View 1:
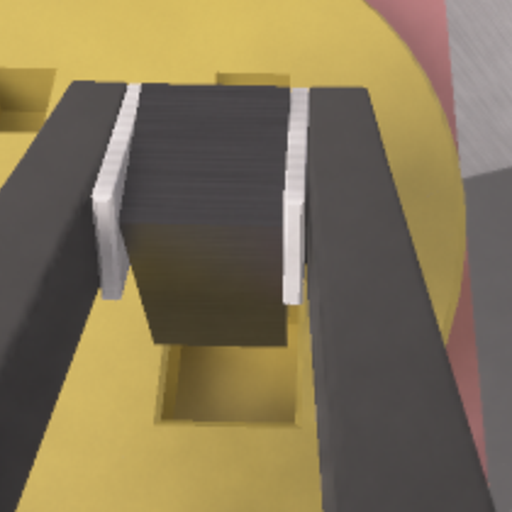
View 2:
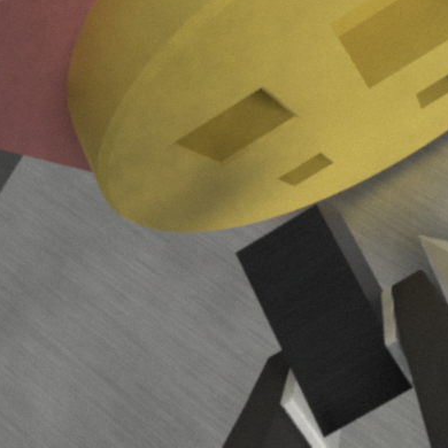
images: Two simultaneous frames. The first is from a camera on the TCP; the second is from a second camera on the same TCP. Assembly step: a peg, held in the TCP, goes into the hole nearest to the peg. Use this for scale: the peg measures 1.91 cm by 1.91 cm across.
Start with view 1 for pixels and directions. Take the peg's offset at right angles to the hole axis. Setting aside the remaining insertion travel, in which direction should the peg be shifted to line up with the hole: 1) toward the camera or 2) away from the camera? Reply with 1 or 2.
1
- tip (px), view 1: [225, 281]
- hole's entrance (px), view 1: [232, 350]
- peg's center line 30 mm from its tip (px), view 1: [213, 183]
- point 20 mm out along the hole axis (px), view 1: [226, 303]
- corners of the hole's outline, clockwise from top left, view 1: [175, 285], [299, 288], [295, 421], [160, 418]
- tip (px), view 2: [291, 231]
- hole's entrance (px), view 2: [239, 131]
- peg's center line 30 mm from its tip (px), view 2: [358, 361]
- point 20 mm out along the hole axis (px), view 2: [278, 208]
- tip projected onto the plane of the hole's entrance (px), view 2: [241, 133]
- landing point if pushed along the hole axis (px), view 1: [234, 343]
